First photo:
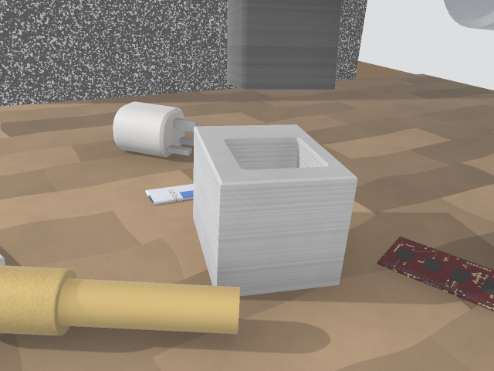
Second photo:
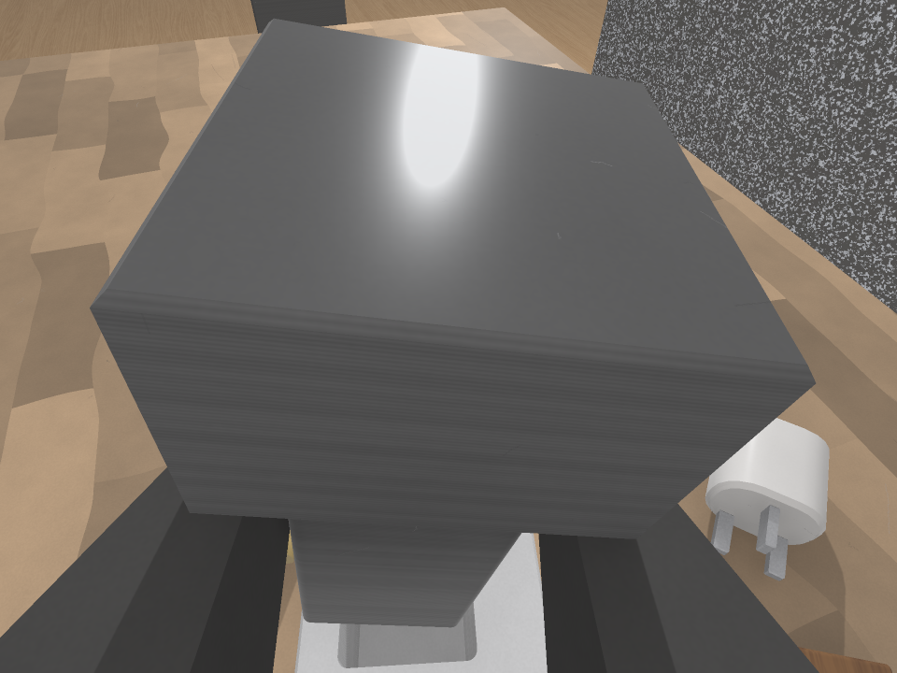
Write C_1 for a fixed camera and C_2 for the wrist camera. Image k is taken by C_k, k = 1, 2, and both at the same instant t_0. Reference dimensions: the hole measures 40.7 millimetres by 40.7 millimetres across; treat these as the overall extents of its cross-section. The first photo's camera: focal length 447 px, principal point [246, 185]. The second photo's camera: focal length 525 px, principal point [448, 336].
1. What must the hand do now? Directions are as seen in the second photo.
Tilt the gripped workpiece's tail end 8° left, pivoting on its tip. Twist it 3° counterclockwise, as seen from its tail end. Shift the gripped workpiece 3.9 mm right and 3.1 mm towards the camera. Then slide it straight in.
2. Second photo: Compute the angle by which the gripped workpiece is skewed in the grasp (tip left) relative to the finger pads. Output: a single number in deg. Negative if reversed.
8
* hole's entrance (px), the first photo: [273, 151]
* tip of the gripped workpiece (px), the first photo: [277, 85]
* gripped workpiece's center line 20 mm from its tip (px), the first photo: [279, 37]
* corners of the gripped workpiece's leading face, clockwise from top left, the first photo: [226, 82], [305, 82], [336, 89], [241, 89]
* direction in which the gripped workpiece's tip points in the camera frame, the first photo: [-0.02, 0.96, 0.29]
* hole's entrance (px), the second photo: [407, 589]
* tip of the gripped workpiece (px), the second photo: [387, 545]
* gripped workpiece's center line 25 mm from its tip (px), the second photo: [395, 506]
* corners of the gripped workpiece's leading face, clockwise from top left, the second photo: [325, 474], [456, 483], [459, 627], [301, 622]
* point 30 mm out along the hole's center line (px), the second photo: [403, 556]
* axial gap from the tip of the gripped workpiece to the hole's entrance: 32.1 mm
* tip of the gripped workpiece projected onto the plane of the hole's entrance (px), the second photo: [393, 581]
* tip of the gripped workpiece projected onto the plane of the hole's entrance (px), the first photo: [271, 155]
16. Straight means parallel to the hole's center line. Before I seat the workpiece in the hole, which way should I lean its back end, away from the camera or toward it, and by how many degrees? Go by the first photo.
Toward the camera, by 7 degrees.
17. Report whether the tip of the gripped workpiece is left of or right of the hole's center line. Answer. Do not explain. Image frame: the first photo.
left
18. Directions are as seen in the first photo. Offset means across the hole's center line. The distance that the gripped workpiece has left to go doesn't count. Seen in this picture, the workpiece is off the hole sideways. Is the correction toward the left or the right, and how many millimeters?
Toward the right, 0.9 mm
